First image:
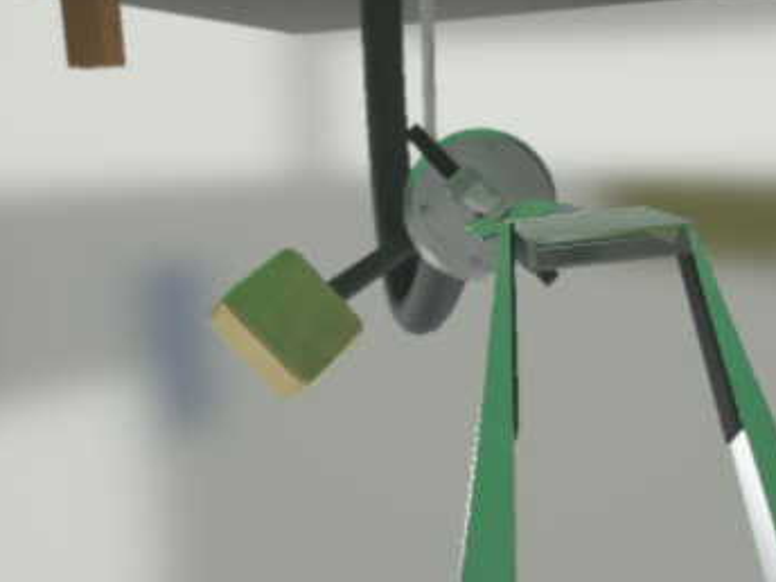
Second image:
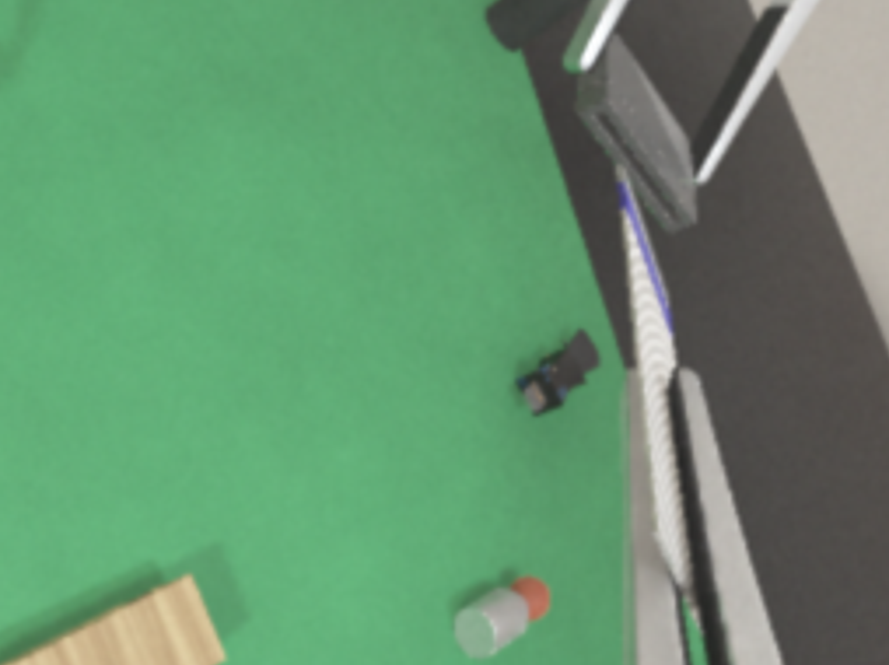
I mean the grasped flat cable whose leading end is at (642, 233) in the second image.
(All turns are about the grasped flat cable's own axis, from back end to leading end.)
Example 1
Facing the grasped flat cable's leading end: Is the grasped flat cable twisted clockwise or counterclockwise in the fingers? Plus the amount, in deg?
23° clockwise
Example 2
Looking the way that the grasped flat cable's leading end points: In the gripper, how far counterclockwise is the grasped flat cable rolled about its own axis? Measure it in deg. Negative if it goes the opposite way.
23
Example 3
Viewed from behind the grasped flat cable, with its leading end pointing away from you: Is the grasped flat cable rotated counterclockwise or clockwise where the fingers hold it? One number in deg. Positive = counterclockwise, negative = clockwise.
23
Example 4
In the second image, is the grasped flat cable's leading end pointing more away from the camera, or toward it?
away
